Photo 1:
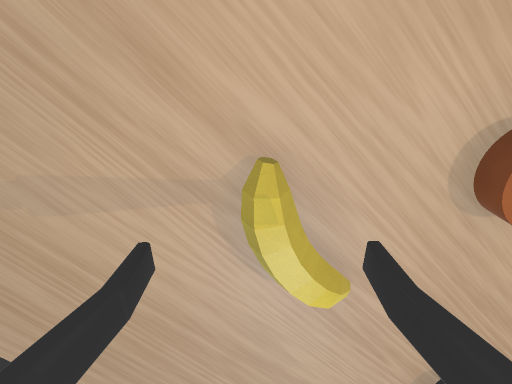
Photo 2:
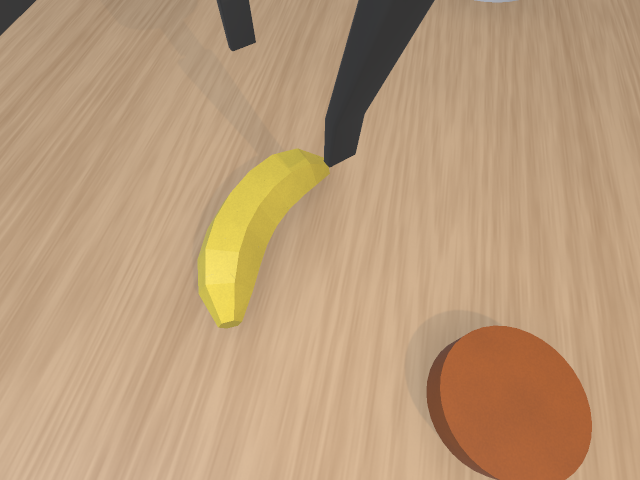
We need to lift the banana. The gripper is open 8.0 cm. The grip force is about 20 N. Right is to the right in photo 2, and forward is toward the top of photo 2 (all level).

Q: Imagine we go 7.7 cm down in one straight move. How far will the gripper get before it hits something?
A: About 6.3 cm
